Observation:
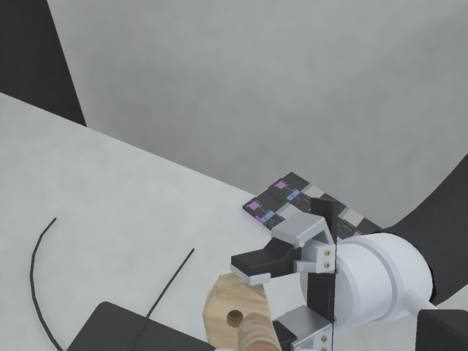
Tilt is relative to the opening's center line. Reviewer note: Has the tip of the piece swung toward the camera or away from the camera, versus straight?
The tip has swung 7° away from the camera.

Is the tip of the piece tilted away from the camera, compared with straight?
Yes

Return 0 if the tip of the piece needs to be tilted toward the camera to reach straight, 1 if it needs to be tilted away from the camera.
0

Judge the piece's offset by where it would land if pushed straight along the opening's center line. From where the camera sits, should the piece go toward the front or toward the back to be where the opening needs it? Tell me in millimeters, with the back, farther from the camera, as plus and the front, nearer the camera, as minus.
+10 mm

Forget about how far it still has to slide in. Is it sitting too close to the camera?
Yes

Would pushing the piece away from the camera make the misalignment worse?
No

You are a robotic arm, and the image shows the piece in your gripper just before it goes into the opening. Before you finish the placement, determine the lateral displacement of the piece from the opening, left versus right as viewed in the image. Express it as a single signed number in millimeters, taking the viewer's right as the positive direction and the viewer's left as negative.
+9 mm

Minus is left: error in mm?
9 mm
